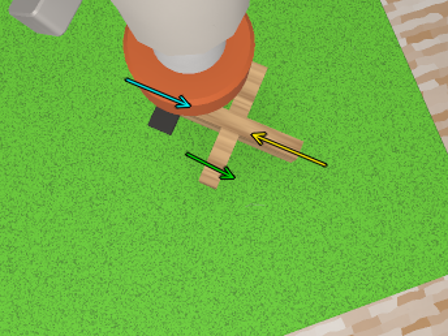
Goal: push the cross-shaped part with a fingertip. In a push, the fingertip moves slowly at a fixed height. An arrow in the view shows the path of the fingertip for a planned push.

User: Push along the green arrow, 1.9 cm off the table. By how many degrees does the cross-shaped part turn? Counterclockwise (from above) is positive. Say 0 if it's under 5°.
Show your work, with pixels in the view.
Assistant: The push goes from [187, 154] to [232, 177].
In the view, it goes mostly right.
The center of mass is at [233, 125].
The push's line passes below the center of mass.
Pushing right, below the center of mass, turns it counterclockwise.
Answer: 30
